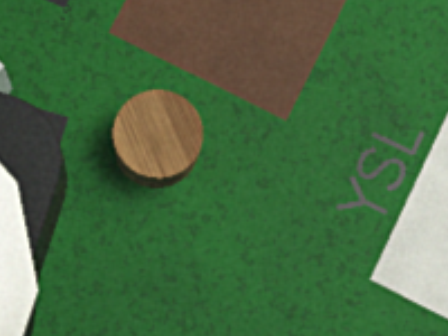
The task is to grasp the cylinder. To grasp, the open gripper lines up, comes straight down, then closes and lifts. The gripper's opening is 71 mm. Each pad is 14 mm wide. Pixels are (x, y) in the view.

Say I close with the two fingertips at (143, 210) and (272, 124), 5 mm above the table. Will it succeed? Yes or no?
No
